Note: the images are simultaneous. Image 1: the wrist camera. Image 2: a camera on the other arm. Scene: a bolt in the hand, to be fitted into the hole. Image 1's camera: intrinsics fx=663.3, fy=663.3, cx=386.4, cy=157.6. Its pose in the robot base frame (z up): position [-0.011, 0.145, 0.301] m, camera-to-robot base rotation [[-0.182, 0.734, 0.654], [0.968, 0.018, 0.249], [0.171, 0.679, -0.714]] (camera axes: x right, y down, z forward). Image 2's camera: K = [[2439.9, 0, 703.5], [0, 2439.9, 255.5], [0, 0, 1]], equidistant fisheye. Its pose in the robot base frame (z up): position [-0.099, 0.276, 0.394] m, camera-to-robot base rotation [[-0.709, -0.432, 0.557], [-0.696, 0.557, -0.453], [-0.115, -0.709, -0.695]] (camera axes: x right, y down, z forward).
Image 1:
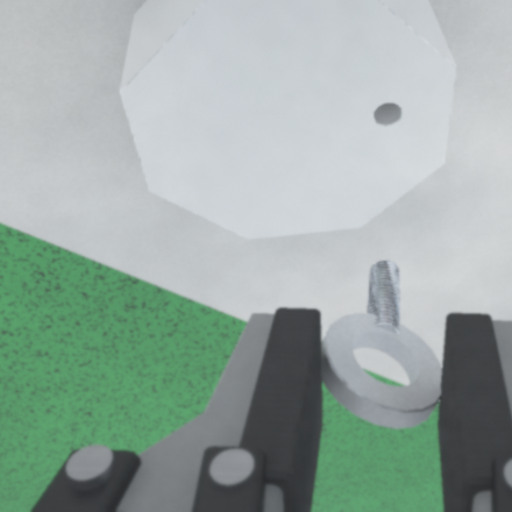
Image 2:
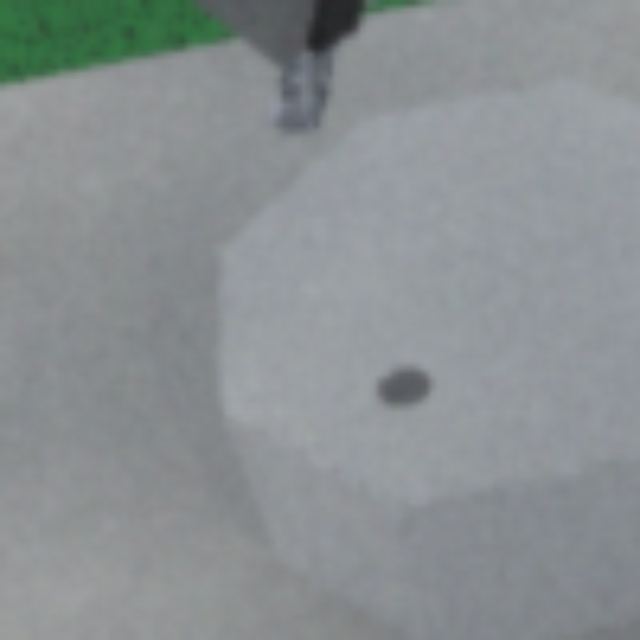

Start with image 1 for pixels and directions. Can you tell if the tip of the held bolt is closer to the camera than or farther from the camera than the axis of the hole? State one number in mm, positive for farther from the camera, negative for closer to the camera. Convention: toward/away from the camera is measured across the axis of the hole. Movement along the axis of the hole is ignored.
11.5
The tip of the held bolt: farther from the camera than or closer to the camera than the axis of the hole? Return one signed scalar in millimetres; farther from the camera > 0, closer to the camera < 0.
11.5
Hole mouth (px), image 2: (405, 386)
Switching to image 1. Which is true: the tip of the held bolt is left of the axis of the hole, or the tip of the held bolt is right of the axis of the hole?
Left
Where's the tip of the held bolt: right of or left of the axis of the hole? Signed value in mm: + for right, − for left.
-8.1
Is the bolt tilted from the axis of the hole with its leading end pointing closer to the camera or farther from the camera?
Farther
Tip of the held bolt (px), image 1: (384, 271)
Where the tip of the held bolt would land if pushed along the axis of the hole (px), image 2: (356, 315)
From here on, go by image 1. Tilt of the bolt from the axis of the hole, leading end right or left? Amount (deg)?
Right, 7°
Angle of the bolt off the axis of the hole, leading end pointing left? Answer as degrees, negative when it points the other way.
-7
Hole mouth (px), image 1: (387, 114)
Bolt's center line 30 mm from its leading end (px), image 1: (381, 382)
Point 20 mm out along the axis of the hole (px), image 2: (368, 264)
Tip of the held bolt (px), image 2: (296, 118)
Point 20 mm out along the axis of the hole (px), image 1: (405, 179)
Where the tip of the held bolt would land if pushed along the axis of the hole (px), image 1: (361, 160)
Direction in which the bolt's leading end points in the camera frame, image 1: [0.01, -0.41, 0.91]
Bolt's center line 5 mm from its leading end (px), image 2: (302, 86)
